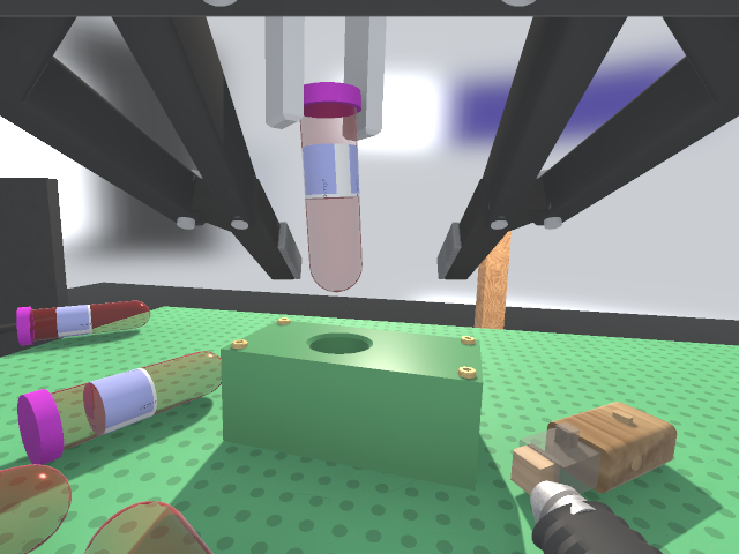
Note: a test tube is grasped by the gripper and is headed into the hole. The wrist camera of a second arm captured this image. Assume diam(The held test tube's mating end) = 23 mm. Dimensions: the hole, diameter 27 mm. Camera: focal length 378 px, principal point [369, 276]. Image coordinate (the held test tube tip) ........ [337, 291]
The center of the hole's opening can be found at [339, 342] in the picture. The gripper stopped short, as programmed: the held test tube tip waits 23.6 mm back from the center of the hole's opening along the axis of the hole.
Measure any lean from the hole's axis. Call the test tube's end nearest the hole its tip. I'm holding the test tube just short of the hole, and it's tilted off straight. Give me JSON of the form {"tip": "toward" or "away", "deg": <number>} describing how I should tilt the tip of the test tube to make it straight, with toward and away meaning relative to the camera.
{"tip": "toward", "deg": 2.1}

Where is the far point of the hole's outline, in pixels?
[339, 333]

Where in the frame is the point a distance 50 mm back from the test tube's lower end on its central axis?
[331, 174]

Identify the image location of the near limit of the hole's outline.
[339, 352]

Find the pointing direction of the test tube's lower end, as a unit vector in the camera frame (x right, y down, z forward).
[0.04, 0.98, 0.18]

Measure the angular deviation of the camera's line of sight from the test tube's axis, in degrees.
77.5 degrees

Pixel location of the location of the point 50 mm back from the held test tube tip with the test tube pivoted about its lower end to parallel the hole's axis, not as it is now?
[339, 175]

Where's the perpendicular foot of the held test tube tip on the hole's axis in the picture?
[340, 291]

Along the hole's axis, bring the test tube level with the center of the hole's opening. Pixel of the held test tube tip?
[336, 342]
